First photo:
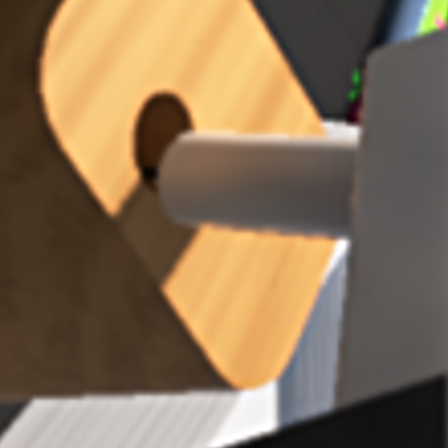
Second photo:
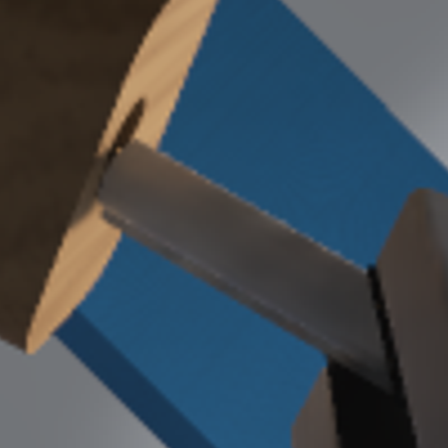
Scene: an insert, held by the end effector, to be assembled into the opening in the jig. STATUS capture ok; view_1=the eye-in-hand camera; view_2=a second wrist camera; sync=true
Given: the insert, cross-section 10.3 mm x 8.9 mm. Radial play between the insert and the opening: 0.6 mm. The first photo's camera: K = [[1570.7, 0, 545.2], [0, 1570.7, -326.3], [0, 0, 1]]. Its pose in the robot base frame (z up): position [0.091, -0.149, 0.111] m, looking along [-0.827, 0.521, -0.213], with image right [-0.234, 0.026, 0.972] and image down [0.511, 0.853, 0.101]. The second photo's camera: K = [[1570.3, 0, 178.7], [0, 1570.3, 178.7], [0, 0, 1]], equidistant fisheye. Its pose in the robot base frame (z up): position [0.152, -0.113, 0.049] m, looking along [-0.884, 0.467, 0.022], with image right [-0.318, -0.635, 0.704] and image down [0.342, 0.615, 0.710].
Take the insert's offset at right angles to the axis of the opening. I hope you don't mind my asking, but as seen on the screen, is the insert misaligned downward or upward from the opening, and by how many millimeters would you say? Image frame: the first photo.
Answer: Downward, 3.6 mm
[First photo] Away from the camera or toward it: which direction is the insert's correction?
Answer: Toward the camera.
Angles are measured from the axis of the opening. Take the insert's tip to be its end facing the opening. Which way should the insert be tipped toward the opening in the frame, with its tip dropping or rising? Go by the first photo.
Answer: dropping
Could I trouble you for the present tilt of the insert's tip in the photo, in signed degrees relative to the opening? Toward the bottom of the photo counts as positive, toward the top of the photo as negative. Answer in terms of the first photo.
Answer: -6°
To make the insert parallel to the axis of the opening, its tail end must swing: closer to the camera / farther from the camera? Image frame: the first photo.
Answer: farther
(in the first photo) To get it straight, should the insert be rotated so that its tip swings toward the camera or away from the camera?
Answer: Toward the camera
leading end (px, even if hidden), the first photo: (188, 177)
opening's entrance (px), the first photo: (165, 142)
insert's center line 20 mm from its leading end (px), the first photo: (338, 186)
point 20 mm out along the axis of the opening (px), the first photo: (335, 122)
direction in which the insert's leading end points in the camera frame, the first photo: [-0.82, 0.13, 0.55]
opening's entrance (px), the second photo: (125, 135)
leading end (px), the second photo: (118, 171)
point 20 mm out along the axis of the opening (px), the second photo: (281, 213)
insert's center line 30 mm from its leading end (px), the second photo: (338, 301)
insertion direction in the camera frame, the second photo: [-0.88, -0.45, 0.14]
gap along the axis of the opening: 0.9 mm
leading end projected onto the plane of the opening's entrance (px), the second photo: (110, 168)
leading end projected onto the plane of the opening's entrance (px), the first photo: (180, 178)
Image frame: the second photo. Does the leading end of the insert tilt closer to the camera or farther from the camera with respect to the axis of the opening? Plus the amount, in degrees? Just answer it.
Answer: farther, 11 deg
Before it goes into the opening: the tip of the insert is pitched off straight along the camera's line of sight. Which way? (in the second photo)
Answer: Away from the lens
